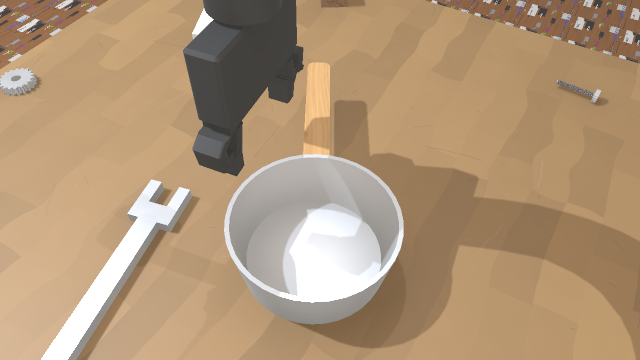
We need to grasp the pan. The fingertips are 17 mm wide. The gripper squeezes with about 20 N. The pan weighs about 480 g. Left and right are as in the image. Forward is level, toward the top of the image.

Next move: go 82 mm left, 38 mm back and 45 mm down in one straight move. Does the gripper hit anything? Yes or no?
No
